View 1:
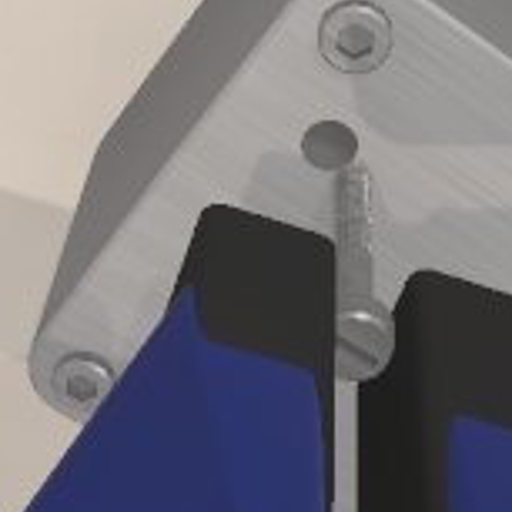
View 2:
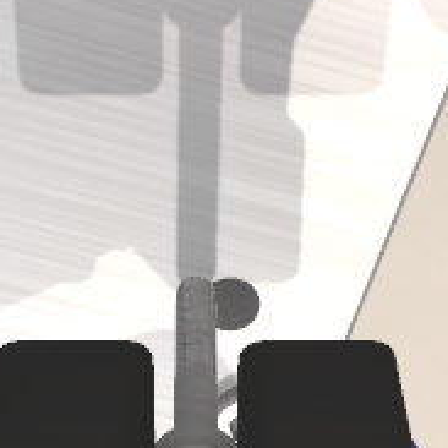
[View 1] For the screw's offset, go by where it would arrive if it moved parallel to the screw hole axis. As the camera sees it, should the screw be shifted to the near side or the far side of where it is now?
the near side
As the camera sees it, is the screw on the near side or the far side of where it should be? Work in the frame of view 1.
the far side
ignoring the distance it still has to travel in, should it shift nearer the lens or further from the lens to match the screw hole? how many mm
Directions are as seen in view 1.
nearer the lens, 2.4 mm
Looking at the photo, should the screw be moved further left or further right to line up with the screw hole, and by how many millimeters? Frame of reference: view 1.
Further left, 1.8 mm
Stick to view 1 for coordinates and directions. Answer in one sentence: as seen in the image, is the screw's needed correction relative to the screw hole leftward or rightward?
Its needed correction is leftward.
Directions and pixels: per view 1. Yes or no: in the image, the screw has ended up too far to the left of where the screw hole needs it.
No
